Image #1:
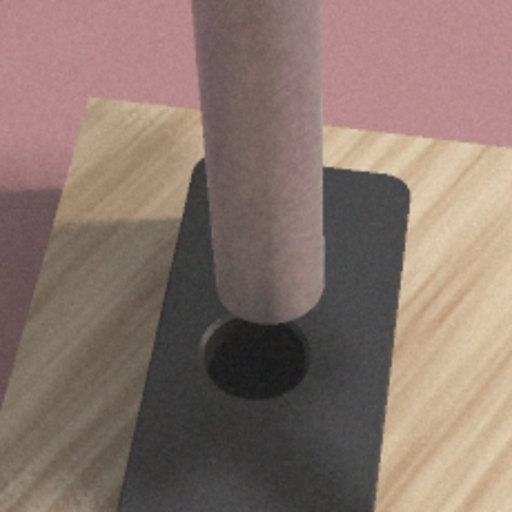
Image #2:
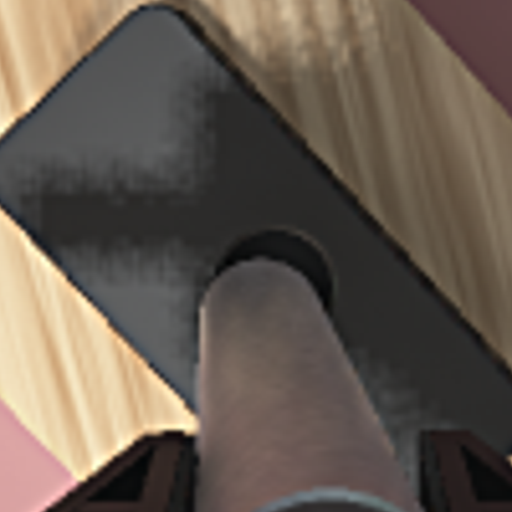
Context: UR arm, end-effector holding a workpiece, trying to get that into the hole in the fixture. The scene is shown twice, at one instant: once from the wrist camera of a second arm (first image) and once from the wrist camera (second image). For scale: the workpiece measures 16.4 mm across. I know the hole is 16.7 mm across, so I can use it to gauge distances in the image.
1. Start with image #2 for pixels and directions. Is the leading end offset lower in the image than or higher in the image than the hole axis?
lower
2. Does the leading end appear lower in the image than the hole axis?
yes
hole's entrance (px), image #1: [254, 353]
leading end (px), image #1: [269, 283]
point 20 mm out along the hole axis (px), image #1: [258, 278]
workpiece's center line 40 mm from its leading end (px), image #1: [259, 77]
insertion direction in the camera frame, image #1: [-0.01, 0.55, 0.84]
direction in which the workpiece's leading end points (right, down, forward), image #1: [0.06, 0.62, 0.78]
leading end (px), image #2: [260, 319]
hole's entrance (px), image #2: [275, 287]
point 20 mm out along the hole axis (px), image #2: [265, 309]
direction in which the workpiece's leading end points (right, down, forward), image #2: [-0.07, -0.16, 0.98]
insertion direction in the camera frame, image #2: [0.04, -0.16, 0.99]
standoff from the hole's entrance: 18.1 mm
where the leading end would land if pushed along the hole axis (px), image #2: [269, 299]
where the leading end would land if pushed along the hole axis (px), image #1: [266, 351]
